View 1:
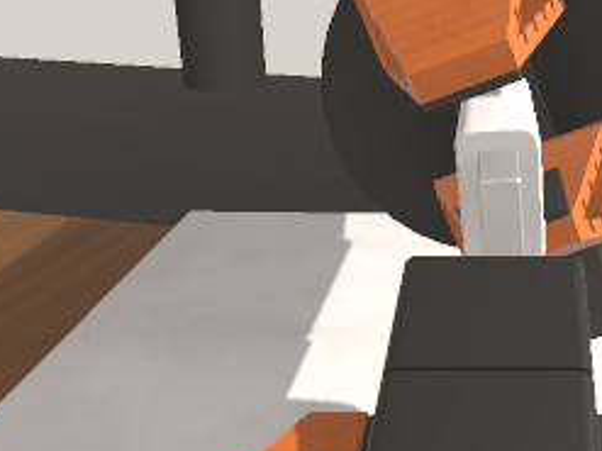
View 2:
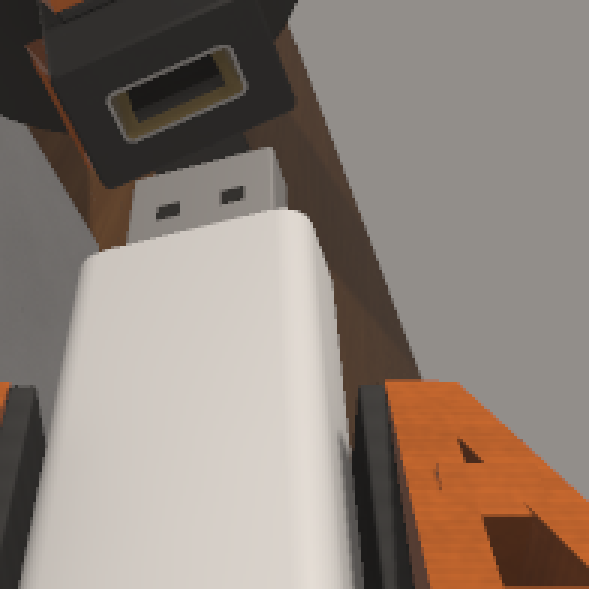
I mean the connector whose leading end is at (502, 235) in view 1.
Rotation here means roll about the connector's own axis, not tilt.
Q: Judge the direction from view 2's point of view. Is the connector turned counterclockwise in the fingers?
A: Yes
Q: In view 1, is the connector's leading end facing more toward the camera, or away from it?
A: Toward
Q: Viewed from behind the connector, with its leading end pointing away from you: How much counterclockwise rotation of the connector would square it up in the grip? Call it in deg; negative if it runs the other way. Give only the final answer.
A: -17
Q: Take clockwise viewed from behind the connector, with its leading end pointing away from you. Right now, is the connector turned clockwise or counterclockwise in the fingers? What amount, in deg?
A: Counterclockwise, 17°
